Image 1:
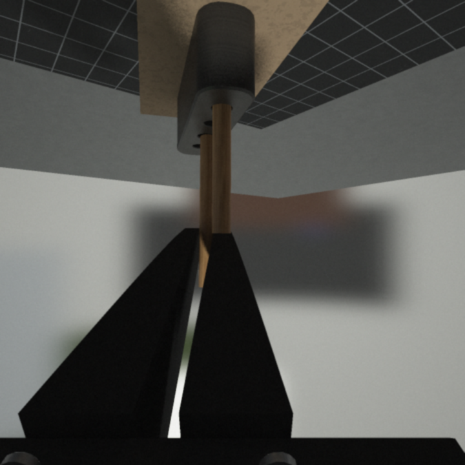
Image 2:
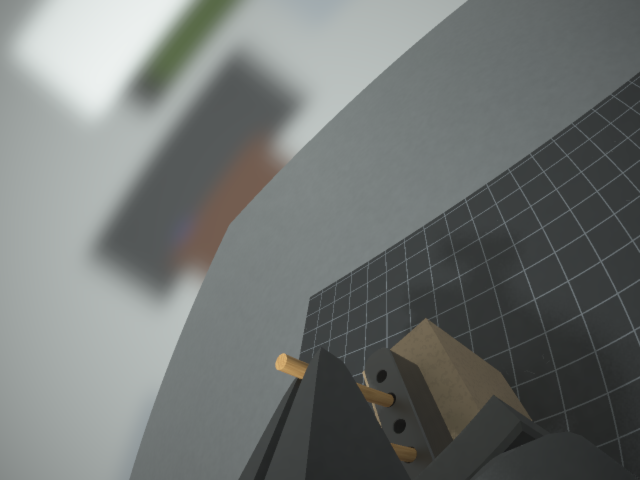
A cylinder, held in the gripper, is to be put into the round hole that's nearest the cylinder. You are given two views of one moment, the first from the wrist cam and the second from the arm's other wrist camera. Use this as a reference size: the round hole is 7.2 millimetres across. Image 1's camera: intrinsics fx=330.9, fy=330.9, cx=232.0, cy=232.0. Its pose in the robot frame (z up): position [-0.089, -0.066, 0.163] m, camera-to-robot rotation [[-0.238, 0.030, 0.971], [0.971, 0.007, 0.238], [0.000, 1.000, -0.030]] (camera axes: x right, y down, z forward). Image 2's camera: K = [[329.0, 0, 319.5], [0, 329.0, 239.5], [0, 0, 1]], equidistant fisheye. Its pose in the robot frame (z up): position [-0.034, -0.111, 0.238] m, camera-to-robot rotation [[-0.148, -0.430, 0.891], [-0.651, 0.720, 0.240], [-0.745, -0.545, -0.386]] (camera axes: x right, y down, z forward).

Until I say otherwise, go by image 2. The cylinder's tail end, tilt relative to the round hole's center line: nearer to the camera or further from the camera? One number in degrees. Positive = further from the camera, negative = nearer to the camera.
-5

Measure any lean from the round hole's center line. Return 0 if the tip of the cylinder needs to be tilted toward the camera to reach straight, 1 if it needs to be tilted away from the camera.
0

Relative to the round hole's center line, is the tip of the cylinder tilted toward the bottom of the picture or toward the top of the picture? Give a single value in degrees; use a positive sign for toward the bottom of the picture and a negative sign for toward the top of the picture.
-2
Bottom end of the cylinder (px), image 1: [207, 137]
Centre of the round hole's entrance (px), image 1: [205, 136]
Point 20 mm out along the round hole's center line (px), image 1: [205, 181]
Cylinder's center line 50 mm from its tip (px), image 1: [206, 249]
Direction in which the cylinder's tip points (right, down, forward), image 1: [0.00, -0.99, 0.13]
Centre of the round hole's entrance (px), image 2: [389, 399]
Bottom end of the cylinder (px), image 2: [387, 400]
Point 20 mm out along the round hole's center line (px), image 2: [362, 388]
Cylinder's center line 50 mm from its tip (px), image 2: [312, 374]
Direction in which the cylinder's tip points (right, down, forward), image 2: [0.71, 0.52, 0.48]
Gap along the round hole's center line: 0.5 mm
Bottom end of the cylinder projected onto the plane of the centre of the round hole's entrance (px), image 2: [388, 401]
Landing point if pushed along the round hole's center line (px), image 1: [207, 136]

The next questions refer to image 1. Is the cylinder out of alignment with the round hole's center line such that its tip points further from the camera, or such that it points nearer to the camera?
Further

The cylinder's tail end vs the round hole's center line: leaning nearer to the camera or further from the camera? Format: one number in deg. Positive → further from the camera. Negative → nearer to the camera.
-6

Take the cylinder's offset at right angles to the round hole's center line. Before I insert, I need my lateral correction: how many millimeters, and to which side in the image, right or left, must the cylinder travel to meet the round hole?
0.9 mm, left
